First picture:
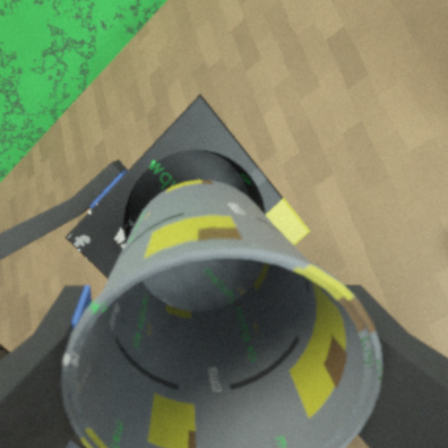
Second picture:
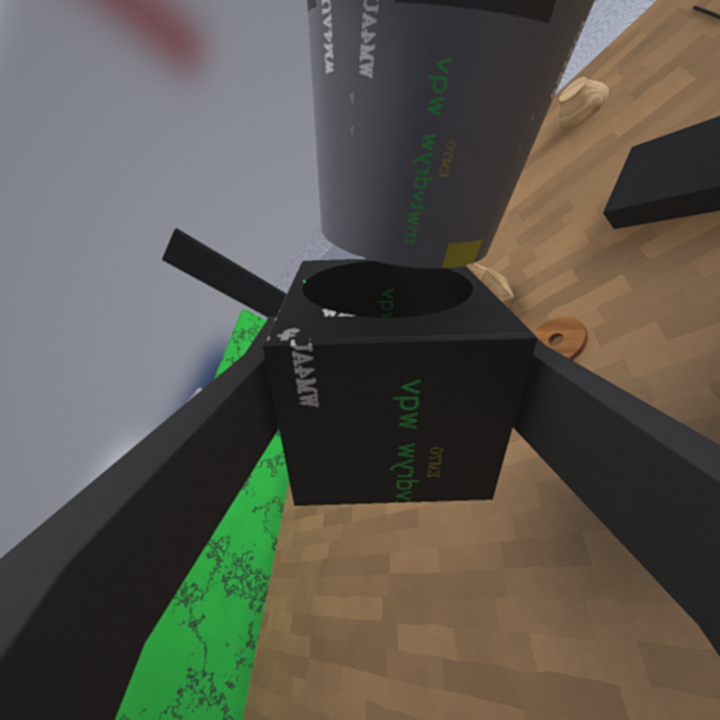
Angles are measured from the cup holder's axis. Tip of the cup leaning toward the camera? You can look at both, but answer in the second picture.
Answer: No

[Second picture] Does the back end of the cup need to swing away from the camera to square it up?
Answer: Yes

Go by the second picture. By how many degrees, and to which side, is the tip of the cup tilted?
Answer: 7.2° to the left

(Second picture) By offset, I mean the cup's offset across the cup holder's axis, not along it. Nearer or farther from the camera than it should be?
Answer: nearer

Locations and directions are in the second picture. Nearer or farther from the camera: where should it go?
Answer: farther

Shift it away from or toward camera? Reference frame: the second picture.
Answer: Away

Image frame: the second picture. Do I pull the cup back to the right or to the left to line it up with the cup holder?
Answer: left
